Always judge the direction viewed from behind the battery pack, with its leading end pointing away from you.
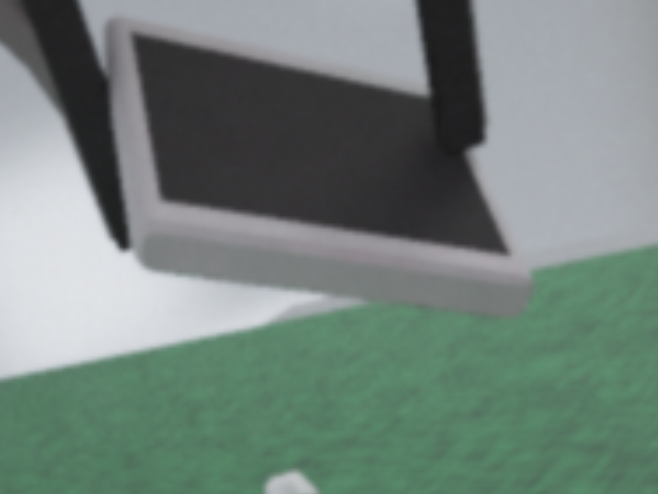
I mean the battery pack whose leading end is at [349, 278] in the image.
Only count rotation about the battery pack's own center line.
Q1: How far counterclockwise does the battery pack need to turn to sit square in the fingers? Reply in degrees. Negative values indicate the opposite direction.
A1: -25.5

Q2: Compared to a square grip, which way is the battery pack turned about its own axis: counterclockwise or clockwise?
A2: Counterclockwise
